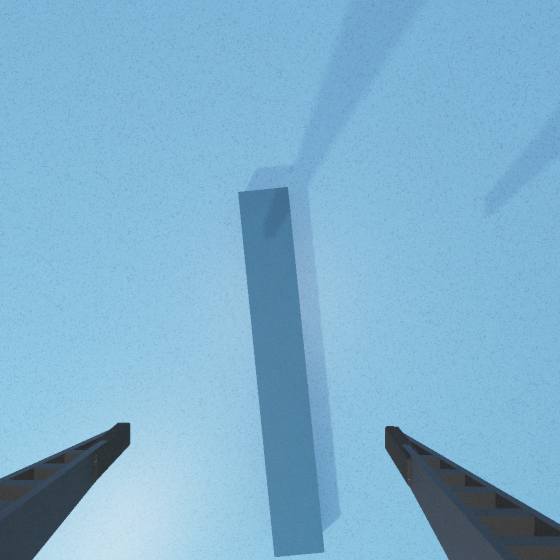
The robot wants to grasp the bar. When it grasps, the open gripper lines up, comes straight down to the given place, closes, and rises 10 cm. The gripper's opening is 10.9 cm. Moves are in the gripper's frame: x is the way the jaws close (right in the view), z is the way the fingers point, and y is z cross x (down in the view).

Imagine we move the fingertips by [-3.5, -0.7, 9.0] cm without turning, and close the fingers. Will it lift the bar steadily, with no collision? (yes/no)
no
